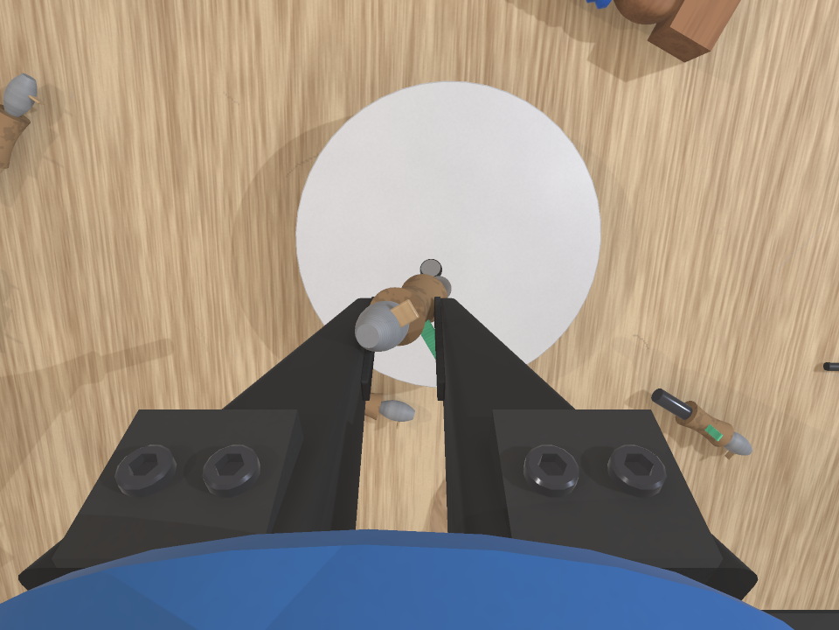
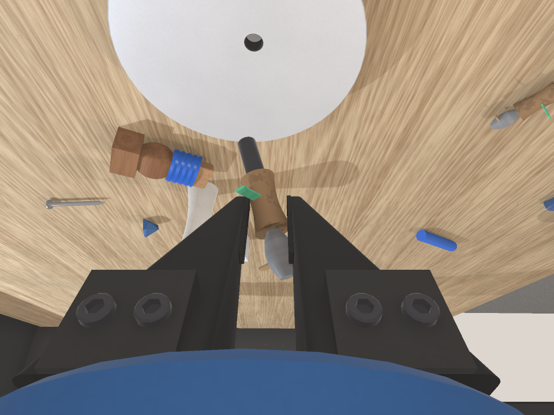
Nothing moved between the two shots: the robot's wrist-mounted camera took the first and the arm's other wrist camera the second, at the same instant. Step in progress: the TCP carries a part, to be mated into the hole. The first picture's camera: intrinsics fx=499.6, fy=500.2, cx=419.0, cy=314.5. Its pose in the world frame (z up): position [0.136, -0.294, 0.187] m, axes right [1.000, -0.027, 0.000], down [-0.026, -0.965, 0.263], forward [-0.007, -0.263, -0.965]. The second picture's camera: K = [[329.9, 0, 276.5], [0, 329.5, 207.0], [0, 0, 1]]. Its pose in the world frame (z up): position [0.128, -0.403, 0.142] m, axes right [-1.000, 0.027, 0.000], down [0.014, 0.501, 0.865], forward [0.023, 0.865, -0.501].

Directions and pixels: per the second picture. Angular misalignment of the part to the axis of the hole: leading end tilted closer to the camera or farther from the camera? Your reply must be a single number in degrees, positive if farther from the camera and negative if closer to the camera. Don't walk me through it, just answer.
-1
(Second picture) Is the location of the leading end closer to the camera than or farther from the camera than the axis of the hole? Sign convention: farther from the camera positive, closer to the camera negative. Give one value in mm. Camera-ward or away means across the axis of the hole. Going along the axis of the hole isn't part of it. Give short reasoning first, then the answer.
Leading end at [246, 142], hole at [253, 42]
Gap along the axis ≈ 47.7 mm
Pushed straight in, it lands at [251, 52]
Its miss has a component of 9.5 px farther from the camera
Scale that way ≈ 2.3 px/mm
Offset = 9.5 / 2.3 = 4.1 mm
So: 4.1
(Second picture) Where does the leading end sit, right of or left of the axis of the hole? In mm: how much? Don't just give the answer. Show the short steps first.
Leading end at [246, 142], hole at [253, 42]
Gap along the axis ≈ 47.7 mm
Pushed straight in, it lands at [251, 52]
Its miss has a component of 1.2 px left
Scale that way ≈ 2.52 px/mm
Offset = 1.2 / 2.52 = 0.5 mm
So: left, 0.5 mm
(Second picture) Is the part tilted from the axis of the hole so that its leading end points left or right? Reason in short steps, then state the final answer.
Leading end at [246, 142]
30 mm back along its center line: [270, 221]
If it were straight, that would be at [241, 222]
The difference has a component of 28.7 px right
At about 3.47 px/mm, that's 28.7 / 3.47 = 8.3 mm
Its rear end leans asin(8.3 / 30) = 16° that way, so its leading end points left
So: left
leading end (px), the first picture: [439, 288]
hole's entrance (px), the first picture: [431, 269]
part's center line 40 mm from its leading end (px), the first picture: [383, 325]
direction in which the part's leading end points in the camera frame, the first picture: [0.27, -0.21, 0.94]
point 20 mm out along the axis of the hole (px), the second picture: [251, 76]
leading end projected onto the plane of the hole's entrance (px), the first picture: [433, 258]
